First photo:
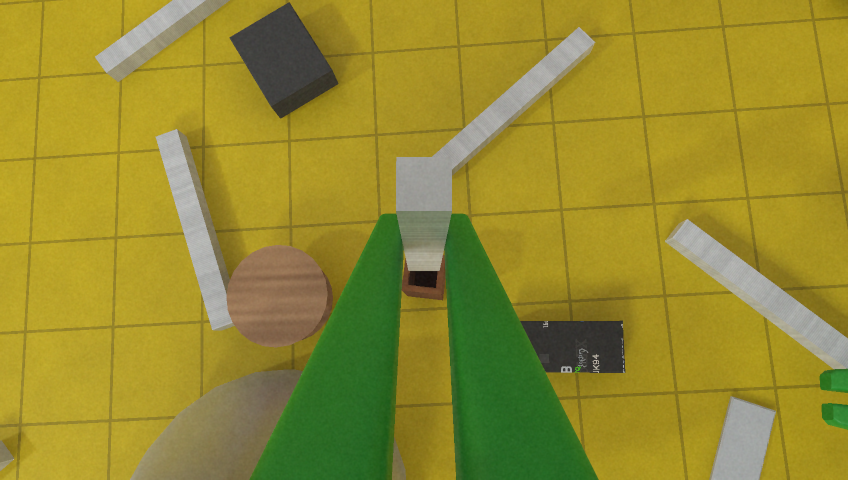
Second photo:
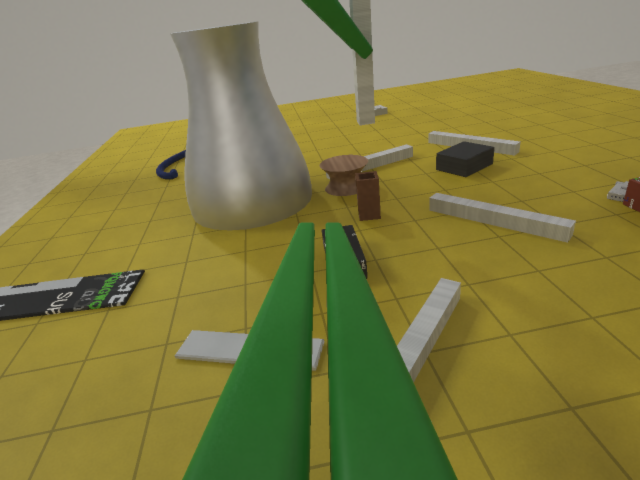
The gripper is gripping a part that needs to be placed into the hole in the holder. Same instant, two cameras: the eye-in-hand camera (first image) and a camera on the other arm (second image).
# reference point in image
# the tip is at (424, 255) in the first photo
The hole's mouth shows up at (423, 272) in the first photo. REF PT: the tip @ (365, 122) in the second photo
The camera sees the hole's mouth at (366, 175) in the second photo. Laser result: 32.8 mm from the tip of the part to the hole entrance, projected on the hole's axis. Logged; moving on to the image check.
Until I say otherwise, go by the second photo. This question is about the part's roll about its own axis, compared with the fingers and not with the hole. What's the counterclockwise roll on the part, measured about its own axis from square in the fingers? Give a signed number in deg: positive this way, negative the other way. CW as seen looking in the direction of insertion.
0.0
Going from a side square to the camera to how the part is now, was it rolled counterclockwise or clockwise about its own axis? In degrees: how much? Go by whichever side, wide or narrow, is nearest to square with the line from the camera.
Can't tell exactly from this view: probably between 4.0° clockwise and 27.0° counterclockwise. I'd look again from closer, or from another side.
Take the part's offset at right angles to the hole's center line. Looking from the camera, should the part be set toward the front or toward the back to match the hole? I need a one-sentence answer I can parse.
It should be set toward the back.
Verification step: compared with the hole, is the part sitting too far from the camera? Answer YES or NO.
NO
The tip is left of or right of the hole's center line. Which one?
right
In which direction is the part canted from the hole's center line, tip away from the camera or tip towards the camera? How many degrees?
3.0° away
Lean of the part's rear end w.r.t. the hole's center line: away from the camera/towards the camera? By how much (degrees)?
3.0° towards
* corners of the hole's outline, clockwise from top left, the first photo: (411, 257), (438, 260), (435, 287), (408, 284)
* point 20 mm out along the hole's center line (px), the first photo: (419, 265)
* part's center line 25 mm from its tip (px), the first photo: (424, 240)
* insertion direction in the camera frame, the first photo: [0.05, 0.17, 0.98]
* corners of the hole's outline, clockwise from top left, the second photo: (358, 174), (373, 172), (375, 177), (359, 179)
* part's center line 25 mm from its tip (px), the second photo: (363, 75)
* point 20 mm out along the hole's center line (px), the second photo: (364, 143)
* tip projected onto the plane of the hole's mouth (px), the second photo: (369, 176)
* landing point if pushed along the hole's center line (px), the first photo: (429, 269)
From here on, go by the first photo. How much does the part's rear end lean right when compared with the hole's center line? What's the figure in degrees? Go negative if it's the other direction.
+3.1
